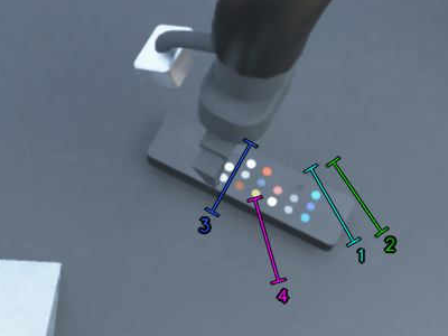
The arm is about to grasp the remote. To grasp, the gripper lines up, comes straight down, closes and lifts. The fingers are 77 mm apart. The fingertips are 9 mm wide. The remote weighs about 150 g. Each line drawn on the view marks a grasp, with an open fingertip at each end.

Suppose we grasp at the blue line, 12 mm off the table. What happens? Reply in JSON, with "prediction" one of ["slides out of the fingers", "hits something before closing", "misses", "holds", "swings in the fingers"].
{"prediction": "holds"}
